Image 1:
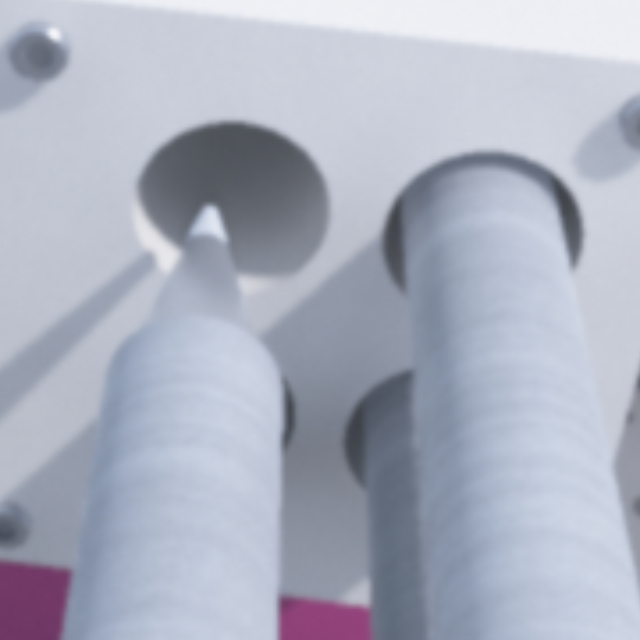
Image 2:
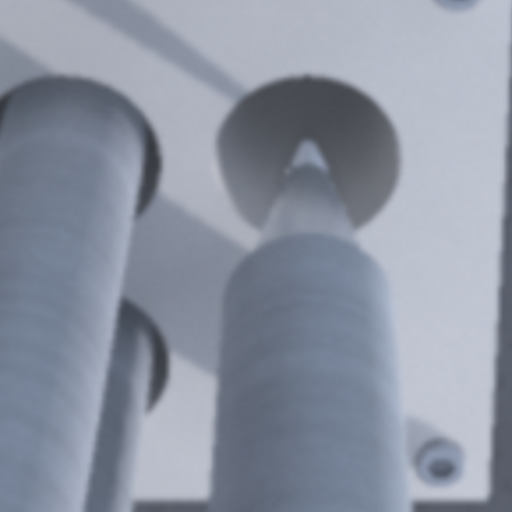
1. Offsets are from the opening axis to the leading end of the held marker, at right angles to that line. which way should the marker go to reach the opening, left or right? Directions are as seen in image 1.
right
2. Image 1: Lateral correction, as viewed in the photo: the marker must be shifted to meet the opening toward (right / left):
Right
